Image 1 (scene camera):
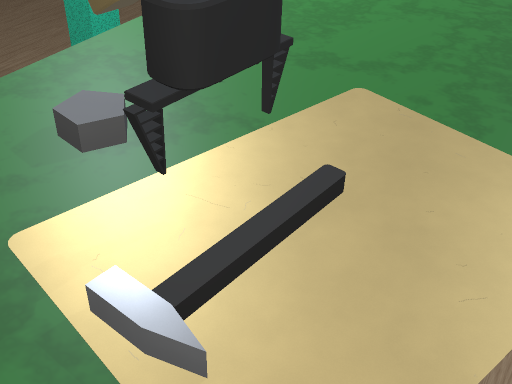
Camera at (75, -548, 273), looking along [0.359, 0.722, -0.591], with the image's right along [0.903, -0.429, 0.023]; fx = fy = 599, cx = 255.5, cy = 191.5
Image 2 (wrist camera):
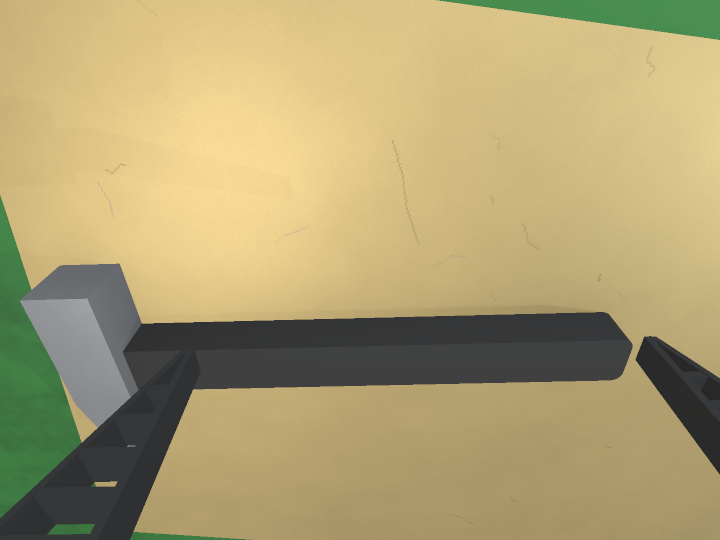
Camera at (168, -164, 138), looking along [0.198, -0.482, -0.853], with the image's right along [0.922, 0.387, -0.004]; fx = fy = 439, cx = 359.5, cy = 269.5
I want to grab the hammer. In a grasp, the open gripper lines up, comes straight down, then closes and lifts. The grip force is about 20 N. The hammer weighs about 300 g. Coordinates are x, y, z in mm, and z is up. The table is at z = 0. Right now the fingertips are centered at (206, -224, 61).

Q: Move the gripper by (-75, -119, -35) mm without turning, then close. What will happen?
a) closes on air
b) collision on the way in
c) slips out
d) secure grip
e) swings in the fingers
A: a
